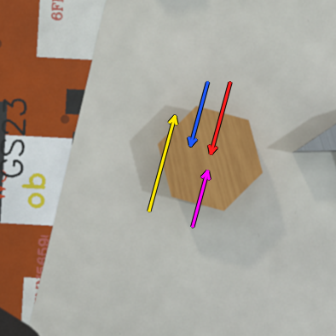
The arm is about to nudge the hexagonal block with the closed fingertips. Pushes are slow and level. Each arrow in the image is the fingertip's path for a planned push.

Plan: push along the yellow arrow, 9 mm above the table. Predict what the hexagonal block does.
It slides, and turns clockwise by about 25° (seen from above).
